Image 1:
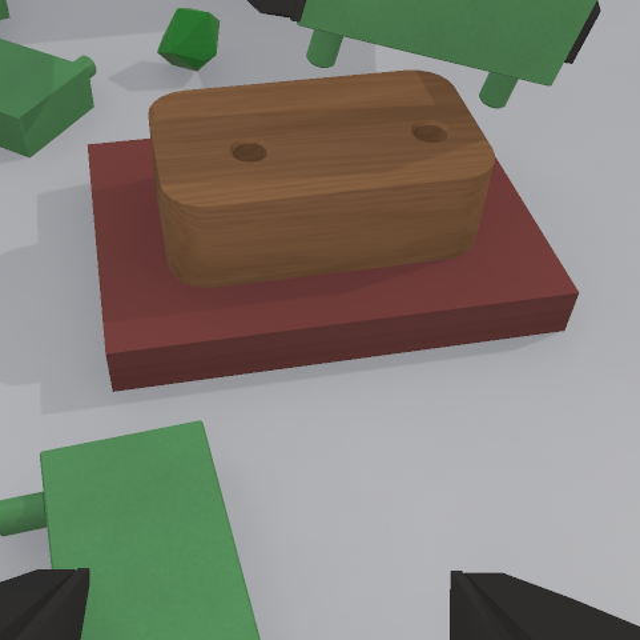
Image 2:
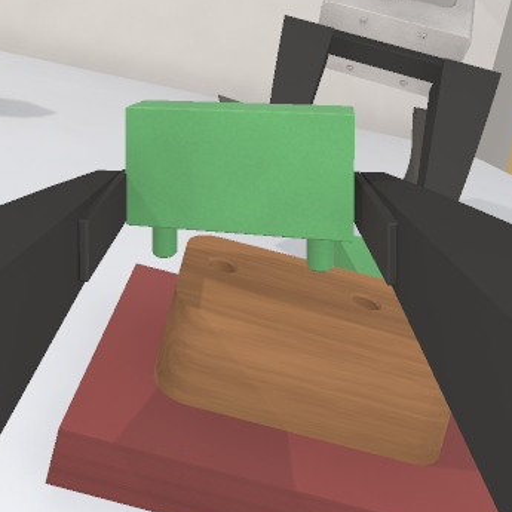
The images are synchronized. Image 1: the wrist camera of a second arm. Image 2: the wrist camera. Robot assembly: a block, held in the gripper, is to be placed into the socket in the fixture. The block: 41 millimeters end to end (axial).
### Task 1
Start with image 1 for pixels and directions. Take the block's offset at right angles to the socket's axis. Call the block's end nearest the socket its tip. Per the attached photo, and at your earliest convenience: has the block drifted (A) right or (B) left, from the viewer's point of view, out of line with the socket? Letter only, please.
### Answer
A
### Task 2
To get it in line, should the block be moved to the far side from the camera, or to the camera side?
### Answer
To the camera side, 15 mm.
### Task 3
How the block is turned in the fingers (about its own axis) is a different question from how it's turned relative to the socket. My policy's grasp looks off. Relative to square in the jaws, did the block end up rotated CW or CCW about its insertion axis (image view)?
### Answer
CW
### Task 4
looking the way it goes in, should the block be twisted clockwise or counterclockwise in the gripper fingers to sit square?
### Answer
counterclockwise
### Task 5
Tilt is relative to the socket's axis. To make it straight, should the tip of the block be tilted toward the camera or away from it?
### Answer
The tip should be tilted 4° away from the camera.
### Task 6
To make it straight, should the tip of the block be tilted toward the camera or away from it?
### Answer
The tip should be tilted 4° away from the camera.
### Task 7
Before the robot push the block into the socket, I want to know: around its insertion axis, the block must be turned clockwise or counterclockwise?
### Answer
Counterclockwise
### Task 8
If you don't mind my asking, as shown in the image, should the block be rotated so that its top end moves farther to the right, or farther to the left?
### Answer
Its top end should move 13° farther to the left.
